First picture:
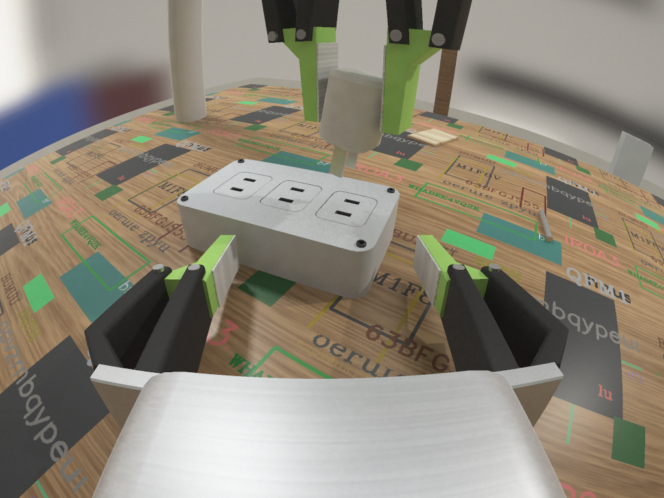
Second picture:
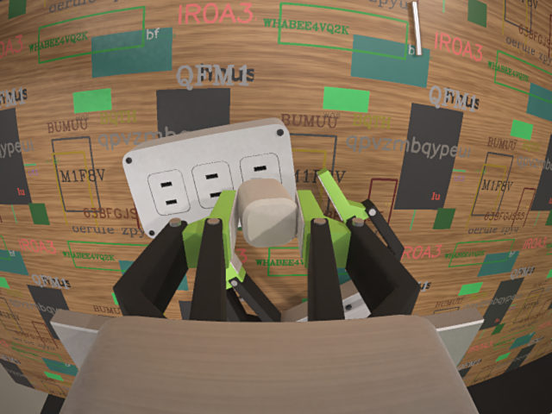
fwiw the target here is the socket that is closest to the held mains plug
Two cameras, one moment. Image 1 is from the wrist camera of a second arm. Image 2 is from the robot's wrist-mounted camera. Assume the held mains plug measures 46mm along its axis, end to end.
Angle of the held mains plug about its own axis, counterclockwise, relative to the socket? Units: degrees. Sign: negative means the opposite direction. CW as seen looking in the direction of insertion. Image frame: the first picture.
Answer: -8
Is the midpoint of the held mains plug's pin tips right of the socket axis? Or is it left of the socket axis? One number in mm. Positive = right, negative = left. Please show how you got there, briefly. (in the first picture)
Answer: Tip at (342, 171), socket at (347, 207)
Gap along the axis ≈ 18.6 mm
Pushed straight in, it lands at (340, 205)
Its miss has a component of 7.4 px left
Scale that way ≈ 2.03 px/mm
Offset = 7.4 / 2.03 = 3.6 mm
Answer: -3.6
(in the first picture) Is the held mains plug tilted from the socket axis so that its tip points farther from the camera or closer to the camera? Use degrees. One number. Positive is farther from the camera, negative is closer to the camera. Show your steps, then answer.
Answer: If it were straight, the held mains plug would be seen about 66° from end-on
It's seen about 64° from end-on
Its tail end leans 66 - 64 = 2° closer to the camera, so its tip points farther from the camera
Answer: 2
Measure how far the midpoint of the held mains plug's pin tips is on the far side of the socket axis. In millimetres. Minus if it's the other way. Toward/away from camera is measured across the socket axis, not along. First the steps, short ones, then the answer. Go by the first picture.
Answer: The first picture: tip at (342, 171), socket at (347, 207)
The second picture: tip at (255, 189), socket at (261, 178)
Let g be the gap along the axis, d the offset away from the first picture's camera, and s the offset to the right in the first picture
s ≈ -3.7 mm
In the first picture it looks 16.8 mm out along the axis: 0.87 g + 0.5 d + 0.01 s = 16.8
In the second picture it looks 6.1 mm out along the axis: 0.33 g - 0.87 d - 0.36 s = 6.1
Solving: g = 18.5 mm, d = 1.5 mm
Answer: 1.5
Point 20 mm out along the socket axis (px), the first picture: (350, 170)
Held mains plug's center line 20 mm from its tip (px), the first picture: (351, 131)
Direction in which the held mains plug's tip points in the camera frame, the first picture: [-0.18, 0.74, 0.65]
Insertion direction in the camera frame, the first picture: [-0.05, 0.79, 0.62]
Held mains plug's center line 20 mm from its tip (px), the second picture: (261, 202)
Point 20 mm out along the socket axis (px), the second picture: (262, 189)
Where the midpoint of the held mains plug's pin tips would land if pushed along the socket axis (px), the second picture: (255, 178)
